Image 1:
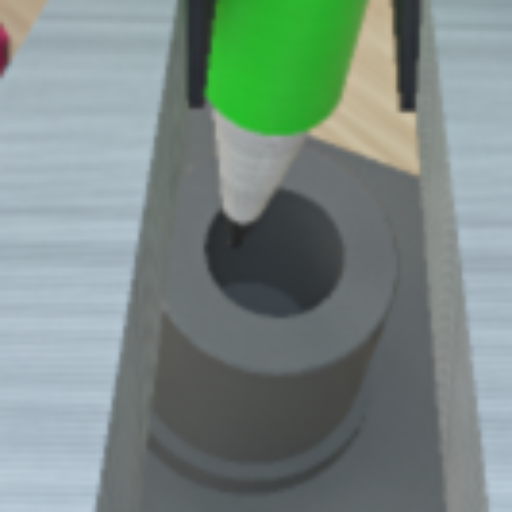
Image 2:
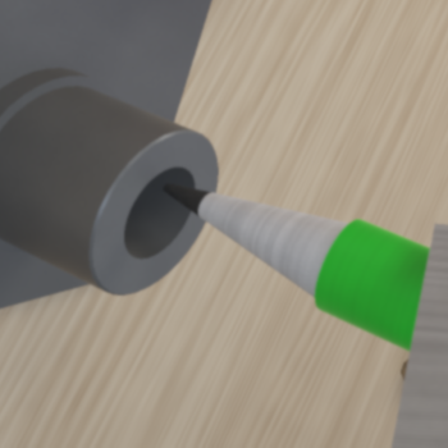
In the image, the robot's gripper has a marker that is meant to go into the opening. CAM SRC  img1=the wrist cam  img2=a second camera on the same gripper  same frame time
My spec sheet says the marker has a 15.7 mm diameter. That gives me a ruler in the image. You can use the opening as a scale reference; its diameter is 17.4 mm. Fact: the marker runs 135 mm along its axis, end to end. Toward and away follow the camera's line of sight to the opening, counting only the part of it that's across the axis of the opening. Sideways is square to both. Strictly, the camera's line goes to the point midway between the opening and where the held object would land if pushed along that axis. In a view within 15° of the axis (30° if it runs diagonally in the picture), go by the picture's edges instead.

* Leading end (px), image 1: (234, 243)
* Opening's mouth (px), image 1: (275, 250)
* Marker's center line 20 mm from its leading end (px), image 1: (254, 155)
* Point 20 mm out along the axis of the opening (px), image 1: (297, 163)
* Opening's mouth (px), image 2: (161, 212)
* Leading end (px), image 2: (166, 187)
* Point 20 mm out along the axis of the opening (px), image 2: (253, 254)
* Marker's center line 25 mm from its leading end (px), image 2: (283, 238)
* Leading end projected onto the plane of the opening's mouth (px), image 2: (165, 187)
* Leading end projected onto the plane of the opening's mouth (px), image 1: (234, 243)
